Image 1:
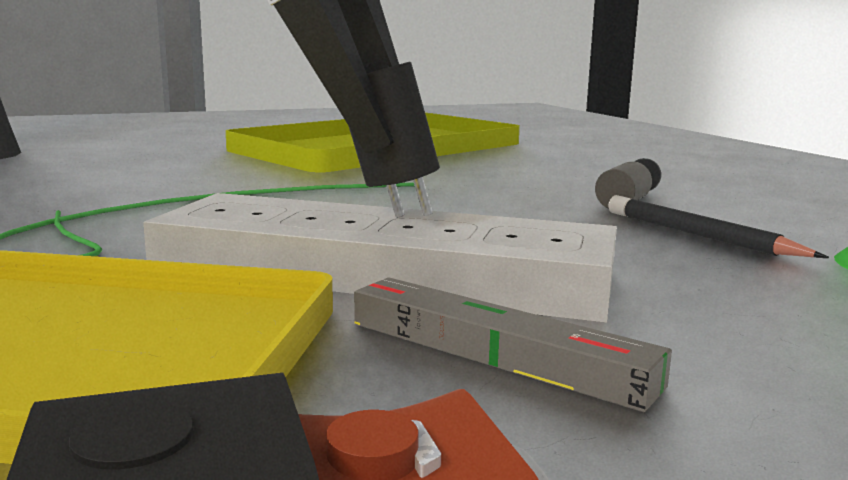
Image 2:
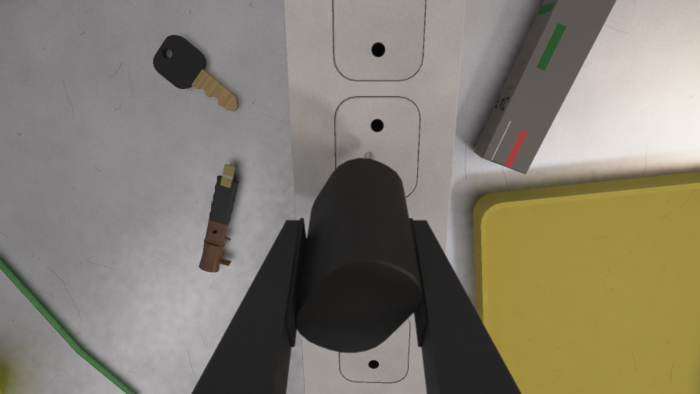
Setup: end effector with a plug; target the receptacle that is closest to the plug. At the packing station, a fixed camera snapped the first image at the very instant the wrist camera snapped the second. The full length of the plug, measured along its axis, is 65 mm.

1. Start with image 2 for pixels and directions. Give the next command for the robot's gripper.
Tilt the plug's rear end 17° toward the top of the picture, pivoting on its tip. Twist it 30° anticlockwise, as seen from its rear end. Move the plug 7.8 mm to the right and 9.1 mm toward the top of the picture. Then guide it straight in.
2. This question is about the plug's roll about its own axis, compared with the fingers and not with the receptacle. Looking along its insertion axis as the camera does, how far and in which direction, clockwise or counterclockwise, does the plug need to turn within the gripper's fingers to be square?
It needs to turn 30° counterclockwise in the fingers.
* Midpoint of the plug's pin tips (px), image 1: [413, 215]
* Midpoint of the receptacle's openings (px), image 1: [428, 228]
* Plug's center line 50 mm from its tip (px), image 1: [382, 106]
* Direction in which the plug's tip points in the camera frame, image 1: [0.27, 0.94, 0.22]
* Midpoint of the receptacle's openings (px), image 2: [376, 150]
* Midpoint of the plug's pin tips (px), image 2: [356, 174]
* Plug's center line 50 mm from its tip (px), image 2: [356, 267]
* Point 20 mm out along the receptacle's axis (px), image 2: [377, 162]
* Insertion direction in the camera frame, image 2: [0.03, -0.31, 0.95]
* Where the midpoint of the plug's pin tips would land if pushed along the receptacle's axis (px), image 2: [356, 172]
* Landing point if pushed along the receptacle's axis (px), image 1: [413, 222]
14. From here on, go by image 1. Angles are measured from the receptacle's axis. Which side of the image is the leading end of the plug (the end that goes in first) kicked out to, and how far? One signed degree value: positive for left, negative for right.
-17°
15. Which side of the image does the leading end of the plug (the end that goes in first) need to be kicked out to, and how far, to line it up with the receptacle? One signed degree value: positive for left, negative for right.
17°
